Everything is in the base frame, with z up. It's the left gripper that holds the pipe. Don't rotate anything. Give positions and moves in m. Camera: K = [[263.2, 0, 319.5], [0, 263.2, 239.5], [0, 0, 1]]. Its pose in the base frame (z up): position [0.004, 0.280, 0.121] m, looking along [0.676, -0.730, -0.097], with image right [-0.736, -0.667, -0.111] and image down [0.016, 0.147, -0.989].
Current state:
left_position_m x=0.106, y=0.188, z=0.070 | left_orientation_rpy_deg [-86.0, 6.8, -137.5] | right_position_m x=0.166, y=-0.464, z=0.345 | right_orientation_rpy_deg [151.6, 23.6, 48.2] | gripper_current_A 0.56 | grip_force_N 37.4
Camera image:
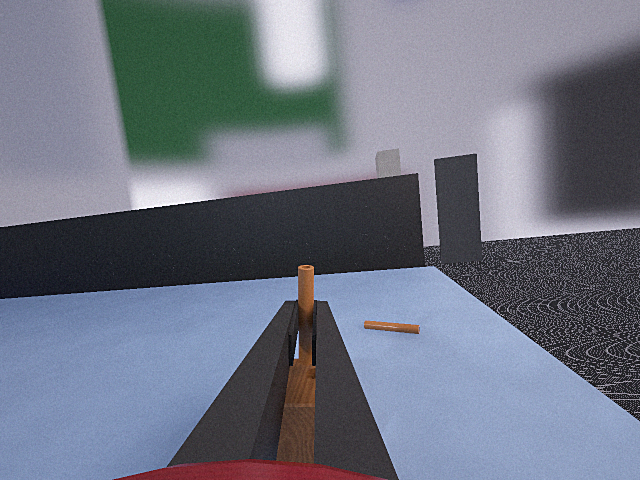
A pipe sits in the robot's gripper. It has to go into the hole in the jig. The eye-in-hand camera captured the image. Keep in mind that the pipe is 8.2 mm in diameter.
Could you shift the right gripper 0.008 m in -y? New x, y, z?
x=0.166, y=-0.472, z=0.345

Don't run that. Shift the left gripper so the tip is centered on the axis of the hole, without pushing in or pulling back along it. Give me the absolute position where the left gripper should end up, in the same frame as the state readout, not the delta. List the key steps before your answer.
Now at x=0.106, y=0.188, z=0.070
Move by x=-0.004, y=-0.002, z=0.000
x: 0.106 - 0.004 = 0.102
y: 0.188 - 0.002 = 0.186
z: 0.070 + 0.000 = 0.070
Answer: x=0.102, y=0.186, z=0.070
